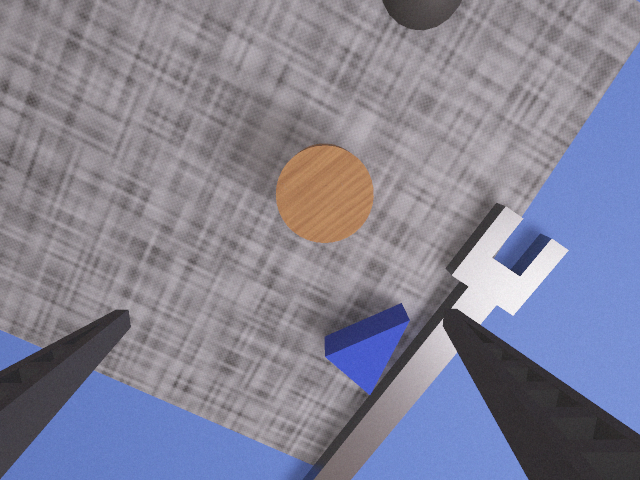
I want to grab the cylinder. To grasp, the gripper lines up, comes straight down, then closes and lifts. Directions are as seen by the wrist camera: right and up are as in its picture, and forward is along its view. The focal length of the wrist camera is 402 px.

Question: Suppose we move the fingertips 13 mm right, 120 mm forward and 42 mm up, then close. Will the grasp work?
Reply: Yes

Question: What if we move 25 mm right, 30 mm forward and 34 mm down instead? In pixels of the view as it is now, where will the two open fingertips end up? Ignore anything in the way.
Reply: (237, 394) and (487, 393)

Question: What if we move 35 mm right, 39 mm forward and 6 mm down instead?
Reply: (266, 312) and (501, 312)
